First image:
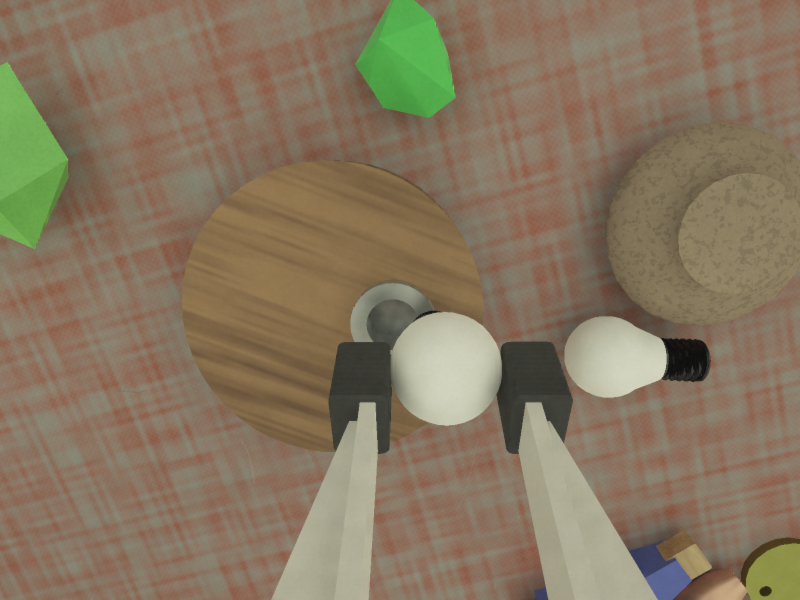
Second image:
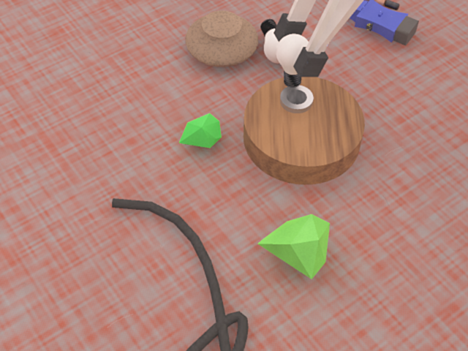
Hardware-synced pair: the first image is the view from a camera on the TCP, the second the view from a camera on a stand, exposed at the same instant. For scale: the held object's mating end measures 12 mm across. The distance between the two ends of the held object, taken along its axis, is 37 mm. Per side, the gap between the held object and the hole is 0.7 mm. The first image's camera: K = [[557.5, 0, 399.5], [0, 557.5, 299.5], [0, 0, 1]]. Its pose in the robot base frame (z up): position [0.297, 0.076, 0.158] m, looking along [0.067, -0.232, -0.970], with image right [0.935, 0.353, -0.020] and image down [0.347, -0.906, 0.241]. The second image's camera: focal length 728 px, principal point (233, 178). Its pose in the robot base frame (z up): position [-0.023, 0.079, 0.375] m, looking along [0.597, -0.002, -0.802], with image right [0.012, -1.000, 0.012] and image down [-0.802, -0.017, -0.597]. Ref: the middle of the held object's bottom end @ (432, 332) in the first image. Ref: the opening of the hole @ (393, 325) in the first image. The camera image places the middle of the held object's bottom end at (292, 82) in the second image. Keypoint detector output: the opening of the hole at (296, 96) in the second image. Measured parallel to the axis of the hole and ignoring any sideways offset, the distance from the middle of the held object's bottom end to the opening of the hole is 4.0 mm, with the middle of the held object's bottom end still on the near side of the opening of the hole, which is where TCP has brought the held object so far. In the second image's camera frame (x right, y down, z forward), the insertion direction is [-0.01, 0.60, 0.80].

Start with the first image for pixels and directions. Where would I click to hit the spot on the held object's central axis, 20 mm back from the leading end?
(442, 358)
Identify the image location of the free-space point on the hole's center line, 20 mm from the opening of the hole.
(390, 351)
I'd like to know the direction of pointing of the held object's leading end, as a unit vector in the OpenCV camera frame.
[-0.04, -0.22, 0.98]
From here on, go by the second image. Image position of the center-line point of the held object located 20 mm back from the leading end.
(293, 59)
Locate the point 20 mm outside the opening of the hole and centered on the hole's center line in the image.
(299, 75)
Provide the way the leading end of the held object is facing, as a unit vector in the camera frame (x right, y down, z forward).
[0.03, 0.63, 0.77]
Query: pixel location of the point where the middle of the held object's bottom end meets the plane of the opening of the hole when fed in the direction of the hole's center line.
(292, 86)
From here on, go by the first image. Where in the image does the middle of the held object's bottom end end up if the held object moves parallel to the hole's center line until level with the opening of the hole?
(432, 328)
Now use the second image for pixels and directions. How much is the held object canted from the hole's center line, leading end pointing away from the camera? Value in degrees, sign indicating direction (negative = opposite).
-2
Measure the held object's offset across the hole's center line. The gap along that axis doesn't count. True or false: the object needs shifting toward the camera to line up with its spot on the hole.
True
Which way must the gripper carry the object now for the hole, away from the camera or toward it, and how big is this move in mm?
Toward the camera, 9.1 mm.
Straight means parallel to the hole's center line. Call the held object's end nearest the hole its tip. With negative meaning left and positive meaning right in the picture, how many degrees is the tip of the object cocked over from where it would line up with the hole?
3°
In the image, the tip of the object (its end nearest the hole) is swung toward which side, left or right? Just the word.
right
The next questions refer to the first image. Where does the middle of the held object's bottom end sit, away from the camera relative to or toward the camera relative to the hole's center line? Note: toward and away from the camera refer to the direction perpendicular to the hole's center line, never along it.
Away
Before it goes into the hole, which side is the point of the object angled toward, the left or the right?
It's angled toward the left.
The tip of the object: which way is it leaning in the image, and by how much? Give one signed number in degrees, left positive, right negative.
3°
